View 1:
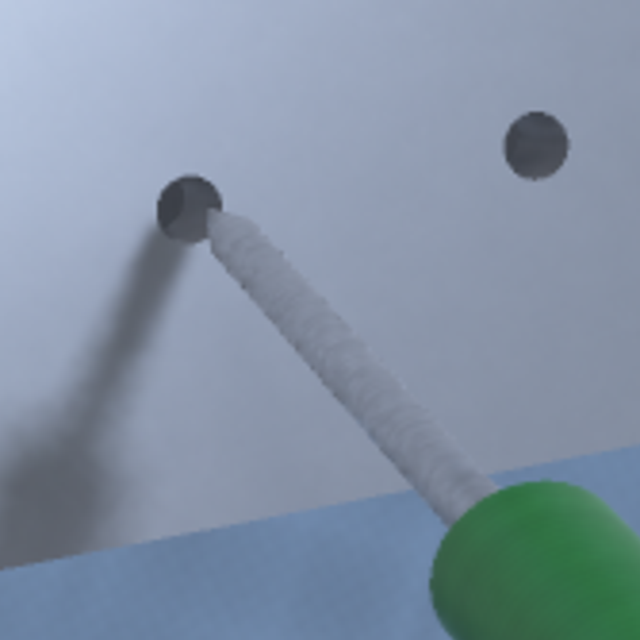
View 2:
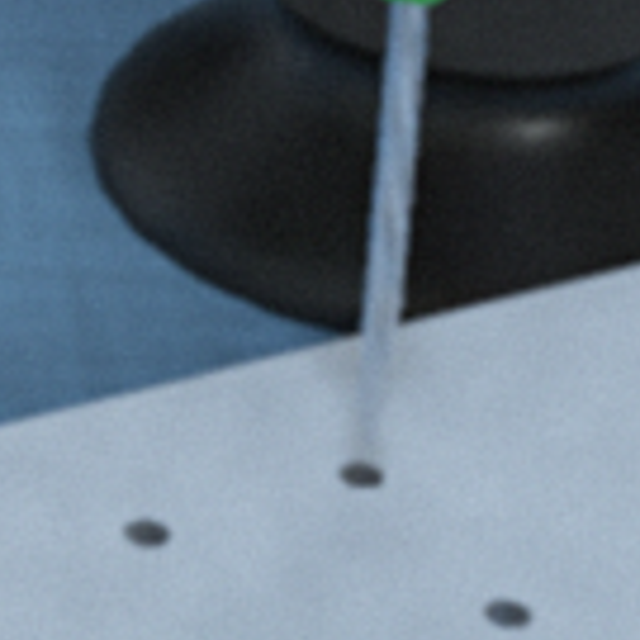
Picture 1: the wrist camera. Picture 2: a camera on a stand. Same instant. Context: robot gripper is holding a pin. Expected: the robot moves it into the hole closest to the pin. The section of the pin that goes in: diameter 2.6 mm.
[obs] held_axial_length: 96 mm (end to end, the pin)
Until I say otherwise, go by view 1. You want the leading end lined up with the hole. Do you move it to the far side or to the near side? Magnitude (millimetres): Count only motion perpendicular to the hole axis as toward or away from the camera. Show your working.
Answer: View 1: leading end at [209, 211], hole at [189, 210]
View 2: leading end at [369, 447], hole at [361, 475]
Let g be the gap along the axis, d the offset away from view 1's camera, and s the offset downward in view 1
s ≈ -0.2 mm
In view 1 it looks 1.0 mm out along the axis: 0.41 g + 0.91 d = 1.0
In view 2 it looks 2.2 mm out along the axis: 0.83 g - 0.12 d + 0.54 s = 2.2
Solving: g = 2.8 mm, d = -0.1 mm
Answer: 0.1 mm to the far side

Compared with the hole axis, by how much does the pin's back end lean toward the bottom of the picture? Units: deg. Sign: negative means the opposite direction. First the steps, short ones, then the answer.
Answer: Leading end at [209, 211]
30 mm back along its center line: [450, 482]
If it were straight, that would be at [516, 306]
The difference has a component of 188.4 px toward the bottom of the picture
At about 24.47 px/mm, that's 188.4 / 24.47 = 7.7 mm
Its back end leans asin(7.7 / 30) = 15° that way, so its leading end points toward the top of the picture
Answer: 15

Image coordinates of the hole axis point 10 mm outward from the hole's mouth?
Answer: [272, 236]

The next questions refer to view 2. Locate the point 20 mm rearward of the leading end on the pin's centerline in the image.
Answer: [392, 198]

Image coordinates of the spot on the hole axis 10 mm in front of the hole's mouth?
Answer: [378, 368]

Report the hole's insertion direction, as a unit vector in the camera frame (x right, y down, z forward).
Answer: [-0.06, 0.83, 0.56]

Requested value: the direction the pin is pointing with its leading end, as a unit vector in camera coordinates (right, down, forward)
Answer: [-0.05, 0.94, 0.33]

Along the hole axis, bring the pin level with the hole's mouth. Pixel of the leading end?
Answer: [364, 477]

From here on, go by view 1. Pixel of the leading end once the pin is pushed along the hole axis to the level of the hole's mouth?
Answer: [187, 204]
